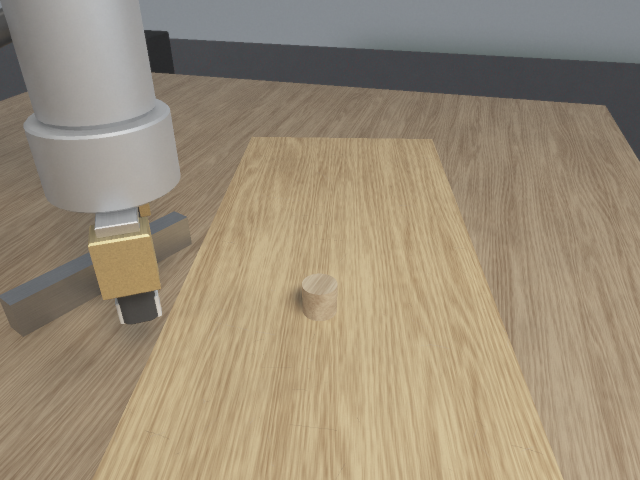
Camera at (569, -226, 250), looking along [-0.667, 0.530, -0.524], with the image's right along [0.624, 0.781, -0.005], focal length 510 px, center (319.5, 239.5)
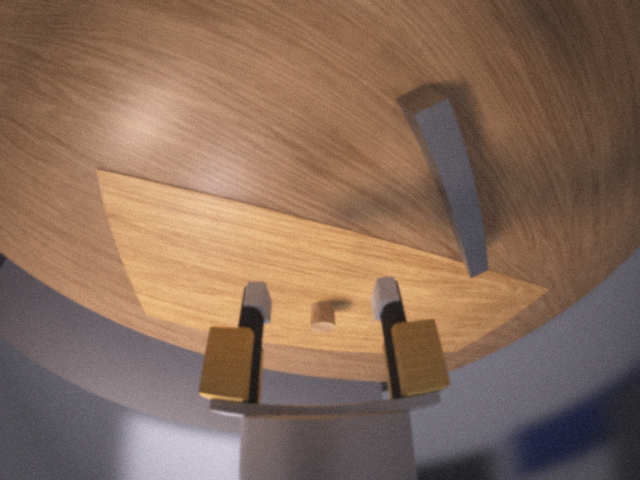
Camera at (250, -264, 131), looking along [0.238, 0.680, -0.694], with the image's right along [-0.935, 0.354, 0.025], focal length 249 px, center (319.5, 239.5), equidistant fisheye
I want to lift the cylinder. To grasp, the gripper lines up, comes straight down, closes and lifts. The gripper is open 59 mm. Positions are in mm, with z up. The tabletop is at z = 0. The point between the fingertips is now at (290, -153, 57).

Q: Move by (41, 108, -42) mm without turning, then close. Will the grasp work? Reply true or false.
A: true

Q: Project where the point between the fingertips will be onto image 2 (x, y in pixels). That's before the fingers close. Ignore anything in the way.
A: (319, 315)

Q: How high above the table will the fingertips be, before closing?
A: 14 mm
